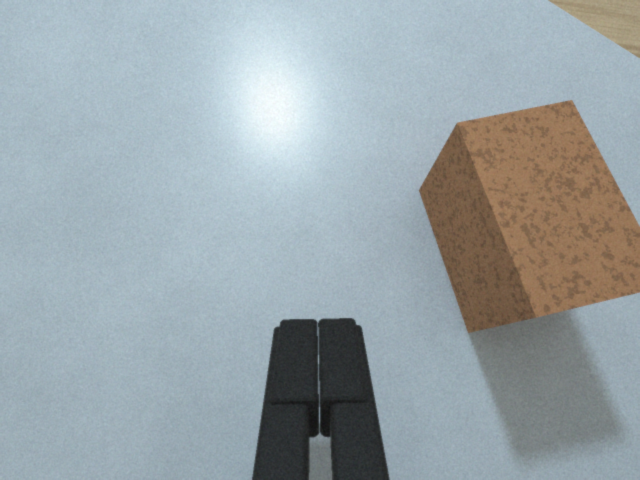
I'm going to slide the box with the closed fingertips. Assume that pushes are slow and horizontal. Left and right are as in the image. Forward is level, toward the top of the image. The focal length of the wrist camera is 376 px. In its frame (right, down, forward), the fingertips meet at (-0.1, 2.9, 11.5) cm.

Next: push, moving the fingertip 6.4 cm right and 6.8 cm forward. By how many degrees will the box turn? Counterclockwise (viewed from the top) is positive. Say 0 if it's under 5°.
-24
